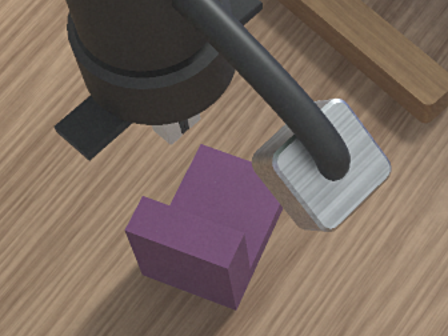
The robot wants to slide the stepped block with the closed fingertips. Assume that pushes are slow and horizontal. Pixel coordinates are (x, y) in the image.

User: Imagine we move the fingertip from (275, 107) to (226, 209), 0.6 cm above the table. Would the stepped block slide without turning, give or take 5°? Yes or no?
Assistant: Yes
